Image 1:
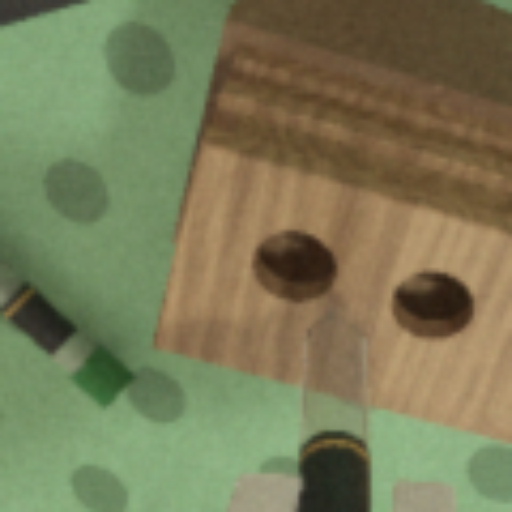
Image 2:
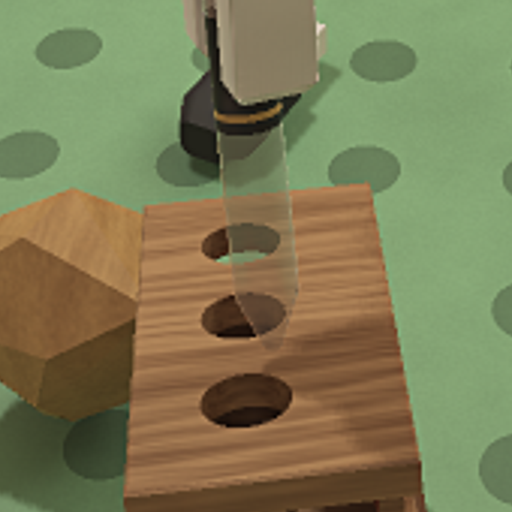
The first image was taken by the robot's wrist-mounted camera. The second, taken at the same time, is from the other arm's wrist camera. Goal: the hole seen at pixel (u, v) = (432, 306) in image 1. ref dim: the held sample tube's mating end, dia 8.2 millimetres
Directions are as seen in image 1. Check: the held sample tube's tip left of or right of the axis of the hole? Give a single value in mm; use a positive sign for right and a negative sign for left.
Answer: -12.9

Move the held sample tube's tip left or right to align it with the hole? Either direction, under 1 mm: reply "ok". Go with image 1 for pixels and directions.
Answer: Right

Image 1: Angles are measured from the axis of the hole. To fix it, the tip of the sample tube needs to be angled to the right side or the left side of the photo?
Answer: It needs to be angled to the right side.
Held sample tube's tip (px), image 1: (335, 312)
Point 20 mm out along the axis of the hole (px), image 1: (426, 398)
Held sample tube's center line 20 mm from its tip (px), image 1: (334, 406)
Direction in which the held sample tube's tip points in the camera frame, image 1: [-0.07, -0.56, 0.83]
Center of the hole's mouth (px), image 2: (243, 315)
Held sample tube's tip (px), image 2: (272, 347)
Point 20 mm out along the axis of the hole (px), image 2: (232, 176)
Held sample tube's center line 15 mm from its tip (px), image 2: (260, 233)
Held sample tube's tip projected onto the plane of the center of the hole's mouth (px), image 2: (273, 365)
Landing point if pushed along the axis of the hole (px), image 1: (337, 302)
